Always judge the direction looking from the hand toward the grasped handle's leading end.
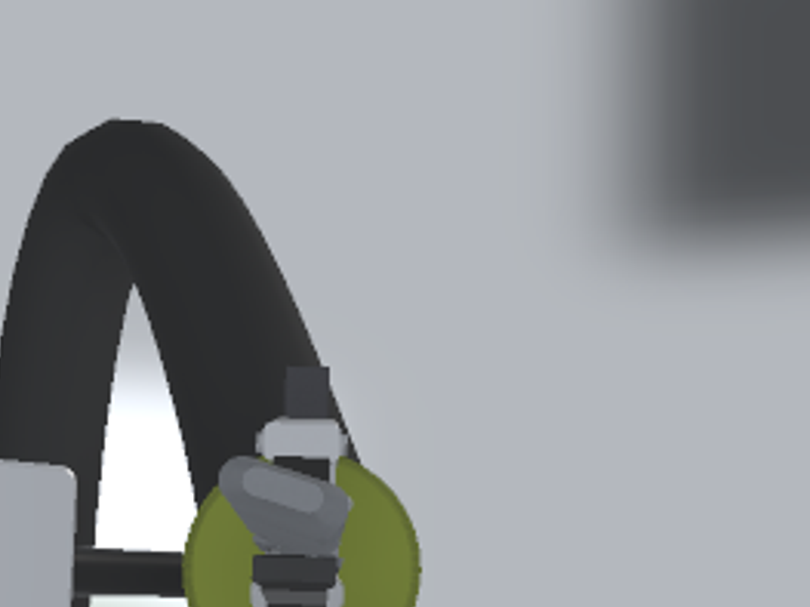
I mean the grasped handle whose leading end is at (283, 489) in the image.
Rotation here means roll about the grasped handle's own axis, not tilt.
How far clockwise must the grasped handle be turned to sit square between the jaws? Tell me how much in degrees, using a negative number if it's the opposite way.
16
